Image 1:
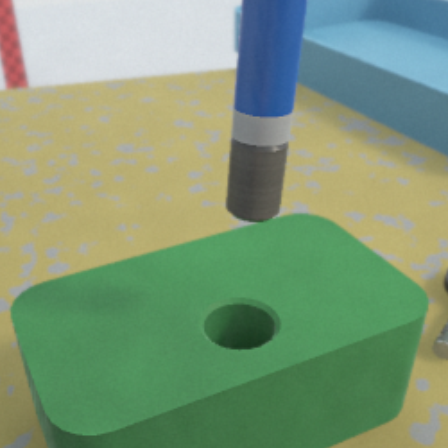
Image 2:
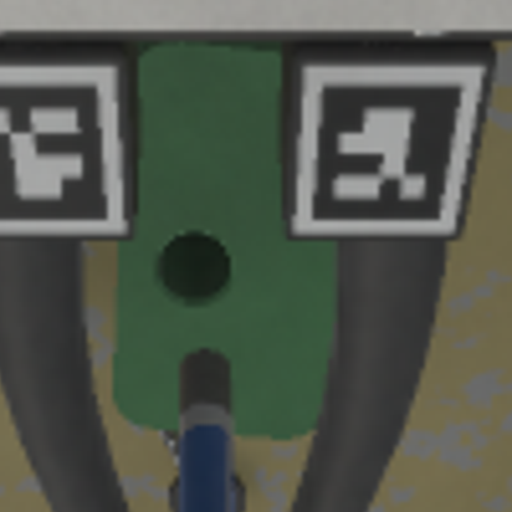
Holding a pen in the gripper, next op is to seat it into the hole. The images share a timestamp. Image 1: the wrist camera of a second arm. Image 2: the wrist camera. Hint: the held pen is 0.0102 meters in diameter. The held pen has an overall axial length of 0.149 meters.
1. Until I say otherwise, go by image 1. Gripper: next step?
Swing the pen's tail end 4 degrees left and 3 degrees toward the camera, pivoting on its leading end. Shift the pen 1.9 mm left and 4.1 mm toward the camera. Then push it straight in.
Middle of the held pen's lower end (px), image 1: (252, 212)
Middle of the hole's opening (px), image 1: (239, 322)
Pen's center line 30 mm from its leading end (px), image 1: (269, 45)
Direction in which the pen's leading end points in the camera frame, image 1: [-0.03, 0.83, 0.55]
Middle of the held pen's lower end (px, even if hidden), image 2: (205, 365)
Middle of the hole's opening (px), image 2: (194, 270)
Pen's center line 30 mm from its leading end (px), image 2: (206, 485)
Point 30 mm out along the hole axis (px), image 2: (193, 370)
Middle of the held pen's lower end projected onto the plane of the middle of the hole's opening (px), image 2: (205, 287)
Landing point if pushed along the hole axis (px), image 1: (248, 310)
